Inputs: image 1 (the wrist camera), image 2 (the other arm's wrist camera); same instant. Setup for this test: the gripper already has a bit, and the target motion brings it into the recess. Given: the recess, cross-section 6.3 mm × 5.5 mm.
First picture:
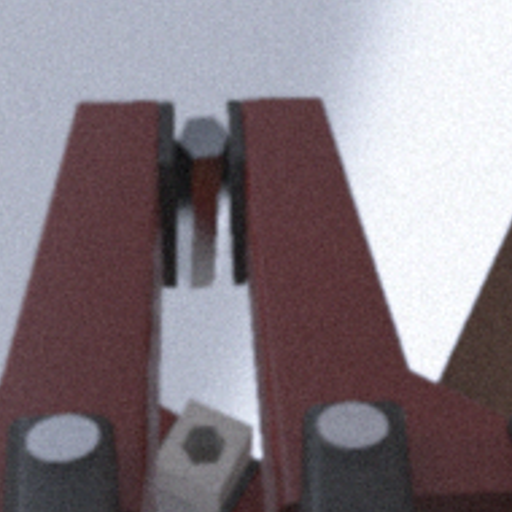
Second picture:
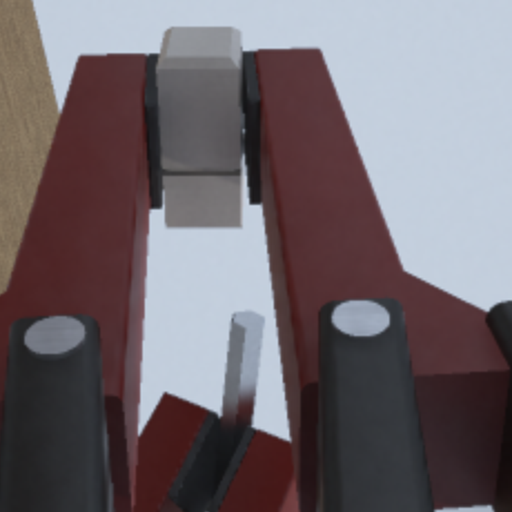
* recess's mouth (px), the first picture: (204, 444)
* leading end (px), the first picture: (199, 270)
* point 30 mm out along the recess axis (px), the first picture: (200, 335)
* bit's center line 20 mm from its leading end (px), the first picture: (201, 200)
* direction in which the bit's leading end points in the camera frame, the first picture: [-0.10, 0.46, 0.88]
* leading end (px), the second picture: (248, 318)
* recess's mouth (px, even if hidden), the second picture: (206, 204)
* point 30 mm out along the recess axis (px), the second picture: (212, 376)
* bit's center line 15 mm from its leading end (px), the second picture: (239, 400)
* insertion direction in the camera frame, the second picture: [0.02, -0.88, -0.47]
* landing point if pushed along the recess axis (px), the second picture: (245, 166)
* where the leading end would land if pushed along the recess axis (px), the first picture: (202, 373)
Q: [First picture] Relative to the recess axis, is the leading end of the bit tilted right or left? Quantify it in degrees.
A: left, 1 degree
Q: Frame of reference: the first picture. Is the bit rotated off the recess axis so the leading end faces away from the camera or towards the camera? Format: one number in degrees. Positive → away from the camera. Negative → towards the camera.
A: 10
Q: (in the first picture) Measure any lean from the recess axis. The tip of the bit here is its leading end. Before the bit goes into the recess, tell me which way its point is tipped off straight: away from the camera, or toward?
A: Away
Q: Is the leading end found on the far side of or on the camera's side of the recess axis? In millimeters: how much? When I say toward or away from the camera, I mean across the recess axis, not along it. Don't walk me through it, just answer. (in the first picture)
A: far side, 10.6 mm
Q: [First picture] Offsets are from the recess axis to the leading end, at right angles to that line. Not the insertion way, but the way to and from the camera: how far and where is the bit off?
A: 10.6 mm too far from the camera
